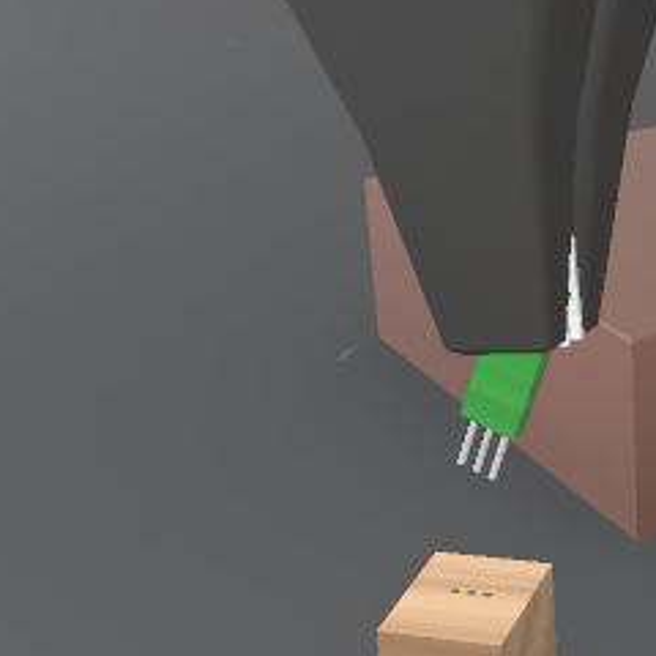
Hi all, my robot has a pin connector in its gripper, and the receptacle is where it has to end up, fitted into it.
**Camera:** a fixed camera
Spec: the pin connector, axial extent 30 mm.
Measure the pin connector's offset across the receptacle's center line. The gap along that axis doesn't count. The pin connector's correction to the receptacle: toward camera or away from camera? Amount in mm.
Away from camera, 2.1 mm.

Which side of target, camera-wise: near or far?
Near.

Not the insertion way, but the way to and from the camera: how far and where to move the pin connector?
2.1 mm farther from the camera

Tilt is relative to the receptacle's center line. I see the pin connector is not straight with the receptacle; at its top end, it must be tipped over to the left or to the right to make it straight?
It must be tipped to the left.

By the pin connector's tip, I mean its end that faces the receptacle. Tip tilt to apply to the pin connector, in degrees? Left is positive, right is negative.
-20°

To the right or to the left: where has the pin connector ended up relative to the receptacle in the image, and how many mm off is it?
To the right, 1.8 mm

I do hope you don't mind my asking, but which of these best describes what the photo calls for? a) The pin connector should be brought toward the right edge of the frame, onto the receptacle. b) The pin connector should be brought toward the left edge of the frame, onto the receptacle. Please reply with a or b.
b
